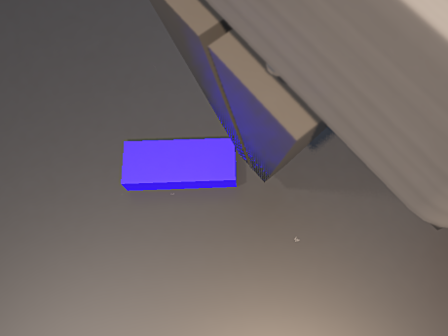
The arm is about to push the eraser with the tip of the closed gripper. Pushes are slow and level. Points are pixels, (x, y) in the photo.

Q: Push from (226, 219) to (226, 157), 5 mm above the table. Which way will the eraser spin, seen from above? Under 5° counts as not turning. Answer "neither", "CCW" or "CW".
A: CCW
